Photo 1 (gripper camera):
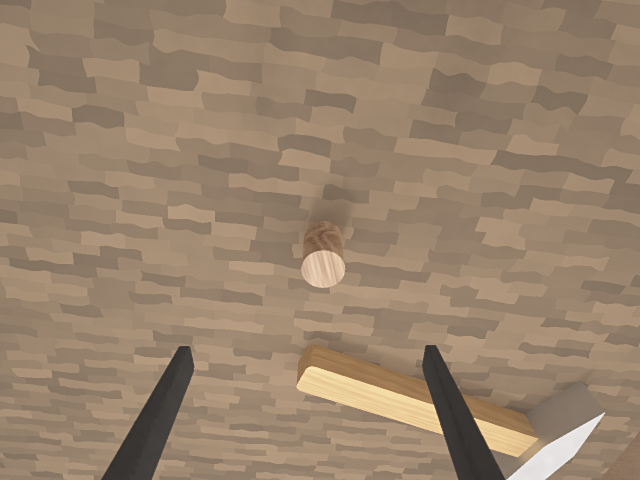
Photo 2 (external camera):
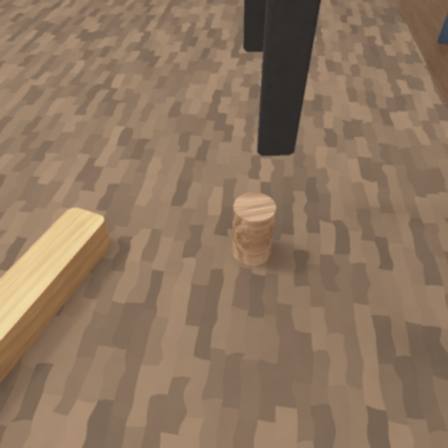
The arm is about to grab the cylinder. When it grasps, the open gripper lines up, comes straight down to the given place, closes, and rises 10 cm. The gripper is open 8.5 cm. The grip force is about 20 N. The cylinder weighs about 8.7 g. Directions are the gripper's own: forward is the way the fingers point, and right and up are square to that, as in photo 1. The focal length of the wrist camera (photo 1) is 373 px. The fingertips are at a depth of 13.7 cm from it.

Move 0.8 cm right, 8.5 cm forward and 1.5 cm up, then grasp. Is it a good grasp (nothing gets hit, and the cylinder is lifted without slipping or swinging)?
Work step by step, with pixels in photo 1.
Open fingertips: (249, 223) and (403, 222)
Their height above the table: 1.3 cm
Way in: clear.
The fingers overlap it by 2.3 cm from their tips.
They meet a corner or a slope.
That's too steep for friction to hold.
Answer: No

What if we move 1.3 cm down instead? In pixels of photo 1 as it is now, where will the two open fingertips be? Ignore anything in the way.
(197, 382) and (419, 381)

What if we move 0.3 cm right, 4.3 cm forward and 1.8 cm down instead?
(230, 318) and (403, 317)
